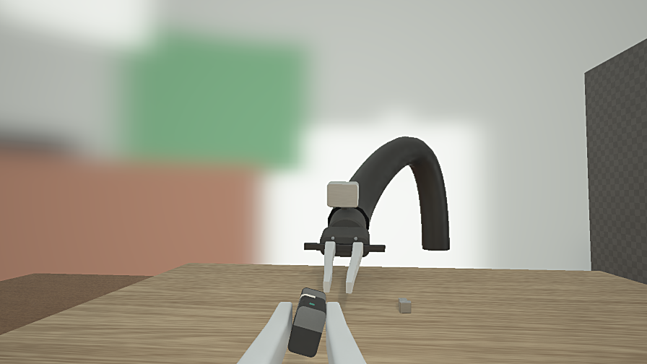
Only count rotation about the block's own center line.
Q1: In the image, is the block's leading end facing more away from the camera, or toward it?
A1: away

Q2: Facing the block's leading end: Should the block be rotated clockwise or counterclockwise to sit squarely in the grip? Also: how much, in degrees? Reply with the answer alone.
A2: clockwise, 16°

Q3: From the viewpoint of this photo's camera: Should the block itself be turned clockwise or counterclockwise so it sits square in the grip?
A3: counterclockwise
